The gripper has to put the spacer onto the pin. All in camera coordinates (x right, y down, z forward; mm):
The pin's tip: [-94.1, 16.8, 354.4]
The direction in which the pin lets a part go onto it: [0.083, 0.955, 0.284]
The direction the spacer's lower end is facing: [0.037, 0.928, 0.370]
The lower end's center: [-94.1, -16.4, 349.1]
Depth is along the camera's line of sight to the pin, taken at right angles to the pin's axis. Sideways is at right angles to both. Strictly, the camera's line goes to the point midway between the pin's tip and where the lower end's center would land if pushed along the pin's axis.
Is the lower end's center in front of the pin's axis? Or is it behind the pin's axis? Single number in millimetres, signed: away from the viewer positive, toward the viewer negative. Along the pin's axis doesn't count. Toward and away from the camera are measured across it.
3.4

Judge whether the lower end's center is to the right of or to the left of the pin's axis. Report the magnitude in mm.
right, 3.9 mm

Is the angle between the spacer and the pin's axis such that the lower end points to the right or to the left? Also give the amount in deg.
left, 1°

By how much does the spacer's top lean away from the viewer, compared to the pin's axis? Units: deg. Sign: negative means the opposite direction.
-6
